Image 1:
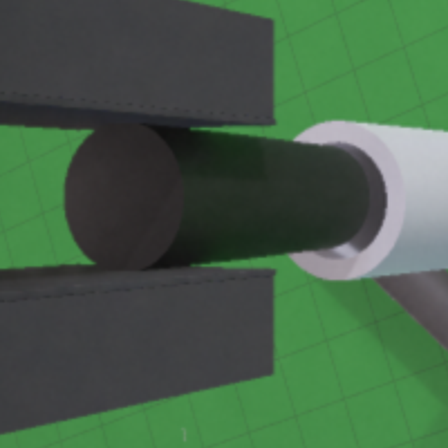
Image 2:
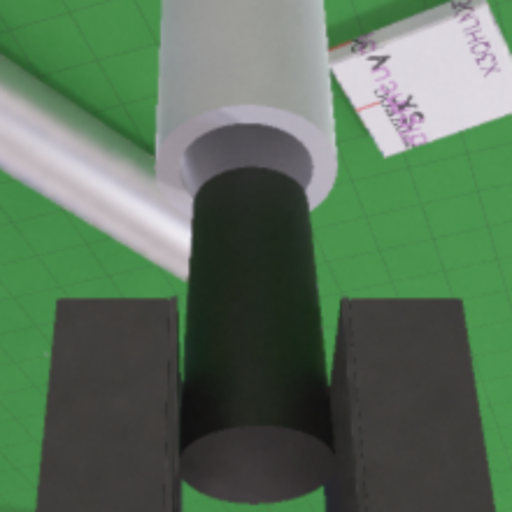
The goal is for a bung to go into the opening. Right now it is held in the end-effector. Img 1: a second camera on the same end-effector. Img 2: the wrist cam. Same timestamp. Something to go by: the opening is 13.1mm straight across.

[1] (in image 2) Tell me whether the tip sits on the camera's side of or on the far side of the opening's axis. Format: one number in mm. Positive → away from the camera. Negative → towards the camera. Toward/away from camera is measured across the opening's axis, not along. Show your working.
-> Image 2: tip at (250, 206), opening at (246, 171)
Image 1: tip at (325, 197), opening at (336, 200)
Let g be the gap along the axis, d the offset away from image 2's camera, and s the offset to the right in image 2
s ≈ 0.4 mm
In image 2 it looks 3.4 mm out along the axis: 0.73 g + 0.68 d = 3.4
In image 1 it looks 1.1 mm out along the axis: 0.58 g - 0.82 d + 0.03 s = 1.1
Solving: g = 3.6 mm, d = 1.2 mm
=> 1.2
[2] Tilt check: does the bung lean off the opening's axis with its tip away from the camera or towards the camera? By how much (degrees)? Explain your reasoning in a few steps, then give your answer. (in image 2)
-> If it were straight, the bung would be seen about 49° from end-on
It's seen about 49° from end-on
Its back end leans 49 - 49 = 0°
=> 0°
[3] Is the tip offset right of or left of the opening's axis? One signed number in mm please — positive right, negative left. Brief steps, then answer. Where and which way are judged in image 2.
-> Tip at (250, 206), opening at (246, 171)
Gap along the axis ≈ 3.6 mm
Pushed straight in, it lands at (249, 179)
Its miss has a component of 3.7 px right
Scale that way ≈ 10.27 px/mm
Offset = 3.7 / 10.27 = 0.4 mm
=> 0.4
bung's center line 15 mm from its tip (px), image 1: (229, 197)
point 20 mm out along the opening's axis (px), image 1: (209, 201)
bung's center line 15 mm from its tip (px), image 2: (253, 334)
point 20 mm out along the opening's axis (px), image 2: (249, 339)
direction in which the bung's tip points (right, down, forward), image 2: [0.00, -0.78, 0.62]
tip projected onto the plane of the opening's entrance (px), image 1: (344, 197)
